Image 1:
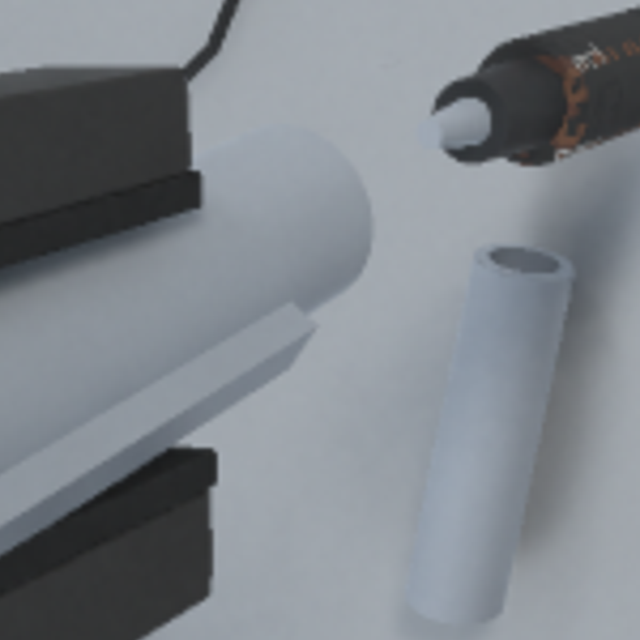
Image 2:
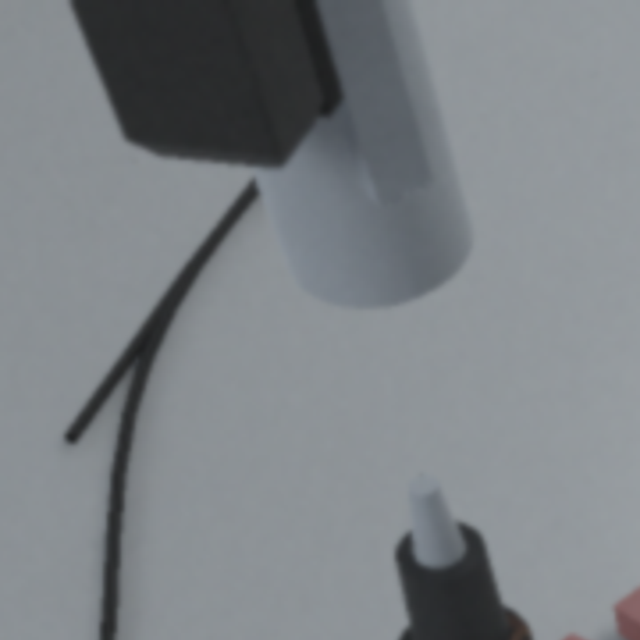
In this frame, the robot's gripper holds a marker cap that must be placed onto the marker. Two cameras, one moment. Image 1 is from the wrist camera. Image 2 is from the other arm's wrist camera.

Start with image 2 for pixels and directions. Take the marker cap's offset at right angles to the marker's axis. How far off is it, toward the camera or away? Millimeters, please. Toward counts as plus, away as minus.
+2.8 mm
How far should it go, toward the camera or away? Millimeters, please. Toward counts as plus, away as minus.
-2.8 mm
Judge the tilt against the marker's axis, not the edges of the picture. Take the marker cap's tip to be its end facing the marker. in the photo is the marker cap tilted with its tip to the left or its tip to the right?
right
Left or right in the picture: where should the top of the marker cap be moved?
Right
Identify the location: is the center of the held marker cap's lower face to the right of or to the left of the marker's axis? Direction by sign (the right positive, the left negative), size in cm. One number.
+0.12
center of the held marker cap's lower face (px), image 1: (292, 214)
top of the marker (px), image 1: (429, 134)
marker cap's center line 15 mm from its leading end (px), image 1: (159, 284)
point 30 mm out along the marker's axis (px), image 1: (203, 207)
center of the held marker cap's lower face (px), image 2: (381, 246)
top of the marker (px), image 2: (423, 485)
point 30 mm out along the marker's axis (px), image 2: (337, 142)
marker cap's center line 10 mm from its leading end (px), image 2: (343, 125)
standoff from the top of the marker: 2.33 cm
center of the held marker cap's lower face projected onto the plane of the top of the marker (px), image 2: (444, 504)
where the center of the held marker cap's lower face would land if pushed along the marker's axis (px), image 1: (457, 156)
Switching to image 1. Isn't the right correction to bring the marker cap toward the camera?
No
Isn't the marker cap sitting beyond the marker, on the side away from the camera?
No
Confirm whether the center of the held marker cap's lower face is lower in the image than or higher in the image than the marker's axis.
lower
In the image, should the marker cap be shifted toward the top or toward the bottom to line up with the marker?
Toward the top
